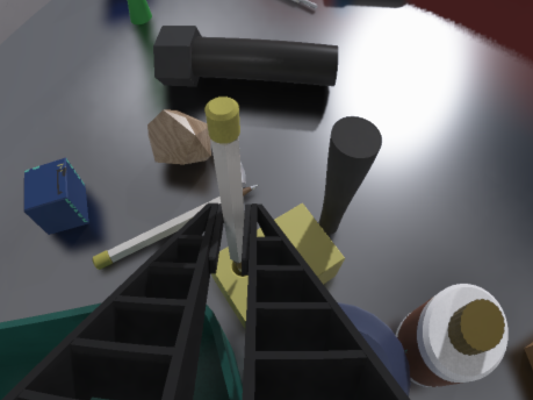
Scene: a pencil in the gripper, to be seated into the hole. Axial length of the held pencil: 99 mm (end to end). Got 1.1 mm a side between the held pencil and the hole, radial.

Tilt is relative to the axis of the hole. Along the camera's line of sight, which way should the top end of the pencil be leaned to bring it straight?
Toward the camera

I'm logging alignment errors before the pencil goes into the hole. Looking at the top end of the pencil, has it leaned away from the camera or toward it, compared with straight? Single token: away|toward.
away

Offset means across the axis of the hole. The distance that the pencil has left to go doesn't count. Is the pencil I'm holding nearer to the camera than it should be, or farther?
It's nearer than it should be.

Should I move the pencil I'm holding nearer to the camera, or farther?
I should move it farther.
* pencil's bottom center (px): (240, 270)
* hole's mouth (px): (242, 265)
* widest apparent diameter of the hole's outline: 22 px
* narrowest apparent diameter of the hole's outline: 21 px
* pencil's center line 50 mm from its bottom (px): (233, 213)
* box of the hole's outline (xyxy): [231, 255, 253, 276]
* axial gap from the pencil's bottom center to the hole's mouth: 0.3 cm
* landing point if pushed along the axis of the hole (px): (240, 272)
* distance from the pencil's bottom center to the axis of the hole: 0.4 cm
